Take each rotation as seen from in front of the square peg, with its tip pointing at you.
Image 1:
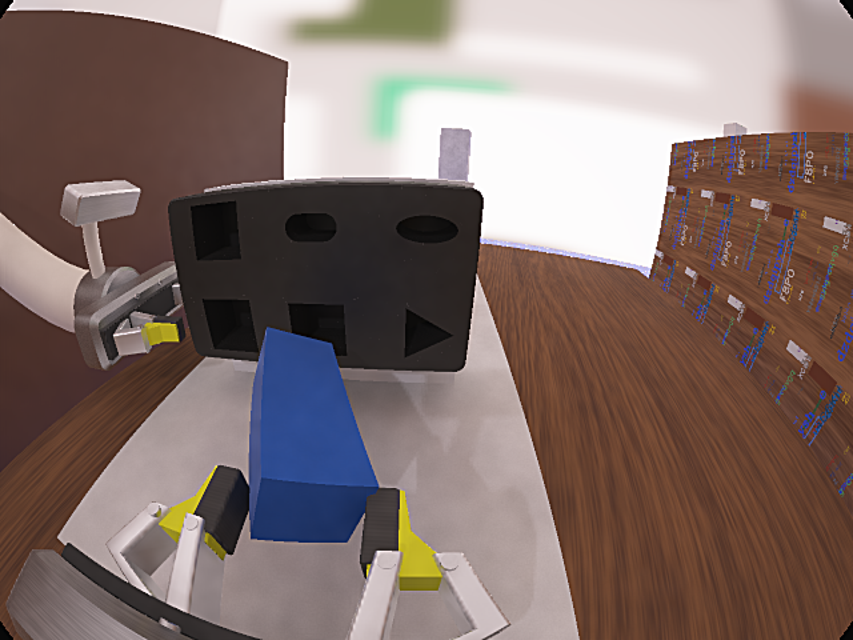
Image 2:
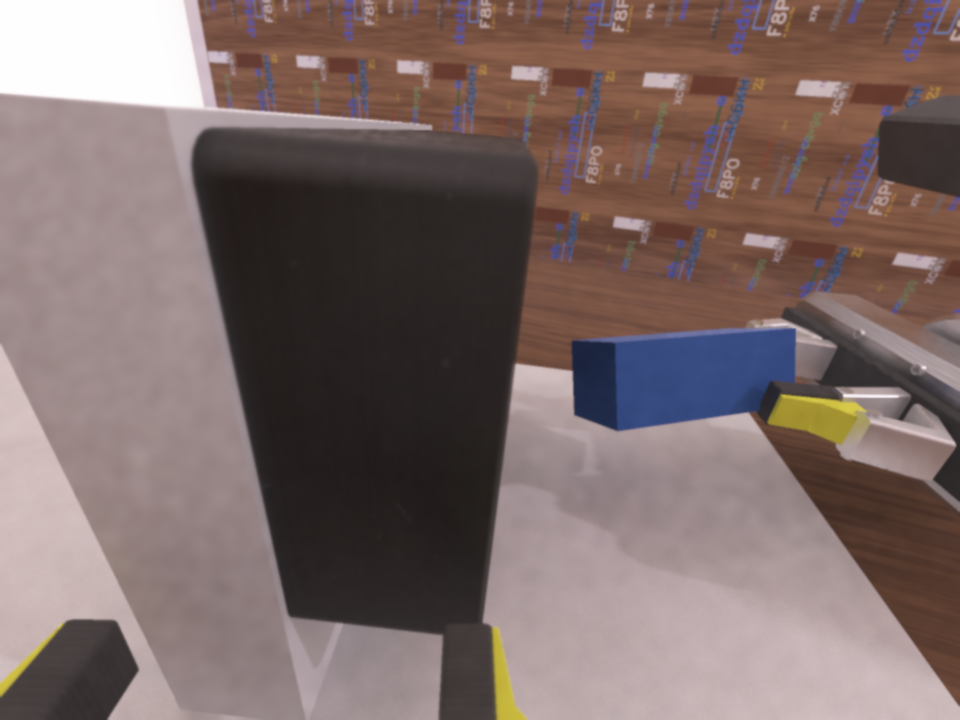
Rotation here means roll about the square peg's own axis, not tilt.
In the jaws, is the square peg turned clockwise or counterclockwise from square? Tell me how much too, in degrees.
Counterclockwise, 23°
